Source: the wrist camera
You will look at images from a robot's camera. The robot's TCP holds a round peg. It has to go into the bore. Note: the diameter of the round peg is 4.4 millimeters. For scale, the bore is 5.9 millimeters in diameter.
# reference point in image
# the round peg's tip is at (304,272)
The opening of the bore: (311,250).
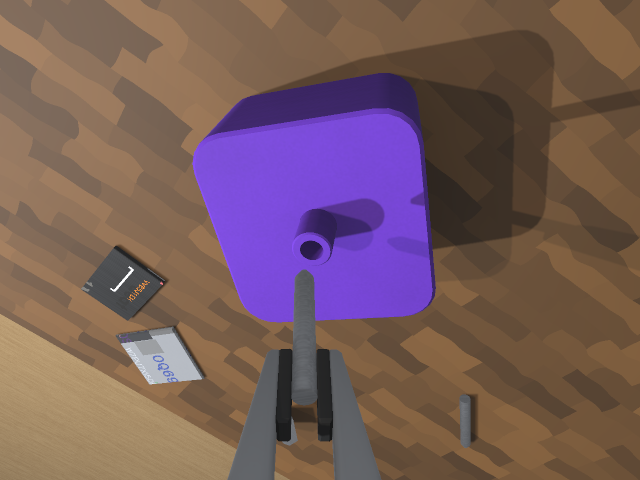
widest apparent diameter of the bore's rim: 24 px
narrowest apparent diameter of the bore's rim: 19 px
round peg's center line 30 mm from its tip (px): (304,379)
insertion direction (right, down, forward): [0.16, -0.54, 0.83]
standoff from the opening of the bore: 11 mm
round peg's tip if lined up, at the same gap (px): (304,276)
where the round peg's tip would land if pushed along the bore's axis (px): (311,246)
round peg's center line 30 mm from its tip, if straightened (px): (276,377)
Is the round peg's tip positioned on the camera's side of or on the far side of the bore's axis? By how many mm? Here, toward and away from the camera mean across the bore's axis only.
camera's side, 1 mm
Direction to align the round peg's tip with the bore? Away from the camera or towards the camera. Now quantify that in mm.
away, 1 mm
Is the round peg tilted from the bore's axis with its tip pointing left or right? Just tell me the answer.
left
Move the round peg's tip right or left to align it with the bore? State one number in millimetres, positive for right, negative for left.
0
